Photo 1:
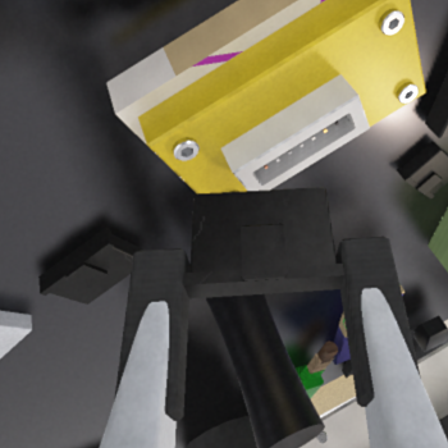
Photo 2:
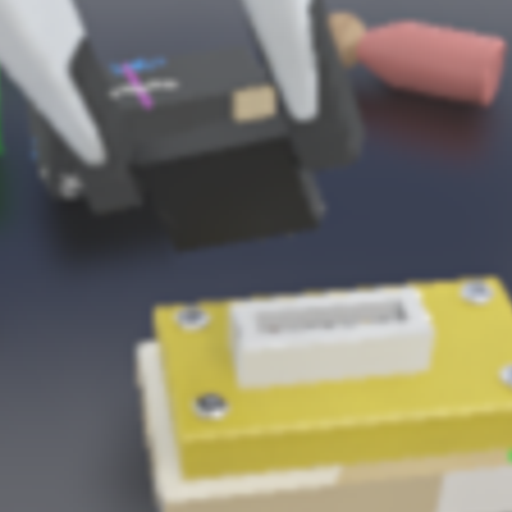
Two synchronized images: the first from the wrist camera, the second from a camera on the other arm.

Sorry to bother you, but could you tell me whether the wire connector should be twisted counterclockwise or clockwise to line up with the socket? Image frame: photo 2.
Counterclockwise
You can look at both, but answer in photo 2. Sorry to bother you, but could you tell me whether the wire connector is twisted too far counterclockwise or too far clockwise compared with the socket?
Clockwise
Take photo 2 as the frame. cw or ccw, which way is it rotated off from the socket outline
cw
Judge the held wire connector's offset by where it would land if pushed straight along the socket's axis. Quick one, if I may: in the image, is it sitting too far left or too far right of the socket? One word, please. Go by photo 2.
left
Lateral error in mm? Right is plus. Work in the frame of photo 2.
-14 mm
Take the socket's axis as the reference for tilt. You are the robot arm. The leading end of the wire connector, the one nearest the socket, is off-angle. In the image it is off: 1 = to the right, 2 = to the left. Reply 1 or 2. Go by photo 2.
1
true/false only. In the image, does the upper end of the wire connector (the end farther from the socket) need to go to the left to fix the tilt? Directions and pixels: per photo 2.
false
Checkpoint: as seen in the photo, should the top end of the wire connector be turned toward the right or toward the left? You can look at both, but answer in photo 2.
right
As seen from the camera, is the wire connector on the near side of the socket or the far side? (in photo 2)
far
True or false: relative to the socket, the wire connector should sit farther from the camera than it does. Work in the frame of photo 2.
False
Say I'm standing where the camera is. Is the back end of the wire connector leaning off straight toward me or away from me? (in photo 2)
Toward
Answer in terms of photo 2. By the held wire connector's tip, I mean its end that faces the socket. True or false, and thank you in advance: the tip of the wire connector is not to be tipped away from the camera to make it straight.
True
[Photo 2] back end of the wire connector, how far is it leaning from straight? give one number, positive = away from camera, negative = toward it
-4°
